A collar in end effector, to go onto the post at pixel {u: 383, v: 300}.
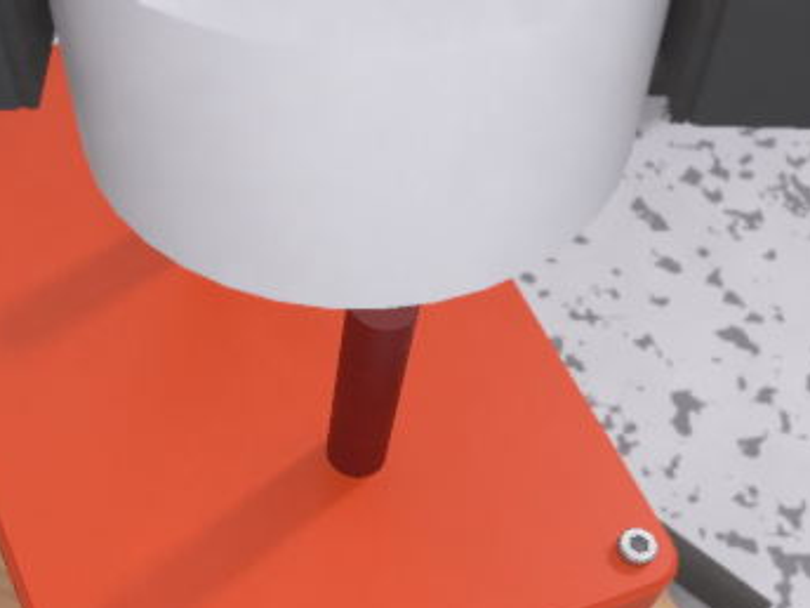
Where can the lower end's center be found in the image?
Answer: (357, 106)
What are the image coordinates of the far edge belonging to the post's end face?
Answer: (387, 273)
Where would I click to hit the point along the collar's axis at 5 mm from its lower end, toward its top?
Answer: (358, 37)
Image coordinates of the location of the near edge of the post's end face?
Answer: (379, 329)
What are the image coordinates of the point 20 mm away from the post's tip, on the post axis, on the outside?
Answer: (414, 132)
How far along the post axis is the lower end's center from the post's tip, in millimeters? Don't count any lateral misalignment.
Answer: 33.5 mm
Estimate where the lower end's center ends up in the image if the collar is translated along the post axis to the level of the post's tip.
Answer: (318, 411)
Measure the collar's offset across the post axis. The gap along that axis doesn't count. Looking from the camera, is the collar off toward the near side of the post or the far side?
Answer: Near side
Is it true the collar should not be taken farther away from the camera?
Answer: No
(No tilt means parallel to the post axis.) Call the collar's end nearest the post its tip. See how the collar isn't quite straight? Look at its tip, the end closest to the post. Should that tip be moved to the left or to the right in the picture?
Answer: Left
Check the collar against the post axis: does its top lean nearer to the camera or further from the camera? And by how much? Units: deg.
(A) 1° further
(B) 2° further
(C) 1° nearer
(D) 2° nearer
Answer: B
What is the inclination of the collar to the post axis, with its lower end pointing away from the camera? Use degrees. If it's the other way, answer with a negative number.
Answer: -2
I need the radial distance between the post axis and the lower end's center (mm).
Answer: 15.4 mm
